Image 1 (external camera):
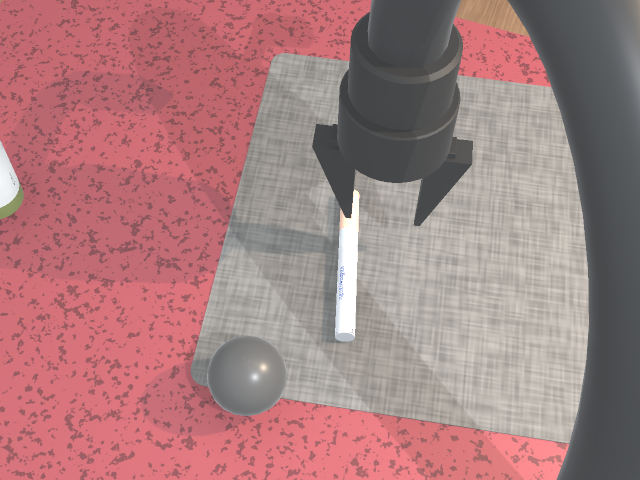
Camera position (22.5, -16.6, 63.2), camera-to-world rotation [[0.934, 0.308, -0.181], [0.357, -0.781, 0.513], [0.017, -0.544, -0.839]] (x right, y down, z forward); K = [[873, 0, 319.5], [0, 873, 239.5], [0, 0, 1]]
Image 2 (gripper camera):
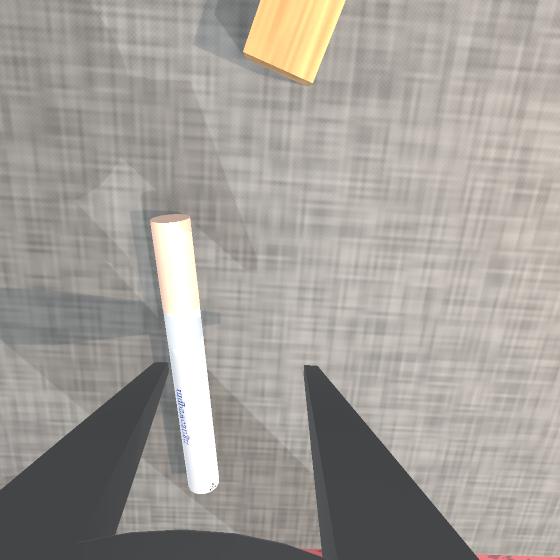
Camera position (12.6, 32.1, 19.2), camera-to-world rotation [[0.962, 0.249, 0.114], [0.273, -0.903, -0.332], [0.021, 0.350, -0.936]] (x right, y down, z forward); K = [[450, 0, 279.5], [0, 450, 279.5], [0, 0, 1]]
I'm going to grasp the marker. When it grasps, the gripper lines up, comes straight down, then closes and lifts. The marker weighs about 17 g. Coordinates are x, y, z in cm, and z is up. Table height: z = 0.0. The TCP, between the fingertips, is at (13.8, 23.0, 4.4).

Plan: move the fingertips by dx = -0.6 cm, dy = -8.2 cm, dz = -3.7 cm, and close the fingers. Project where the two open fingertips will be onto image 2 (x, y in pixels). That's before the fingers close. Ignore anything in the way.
(141, 458) and (240, 460)

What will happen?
It's held firmly, and lifts cleanly.
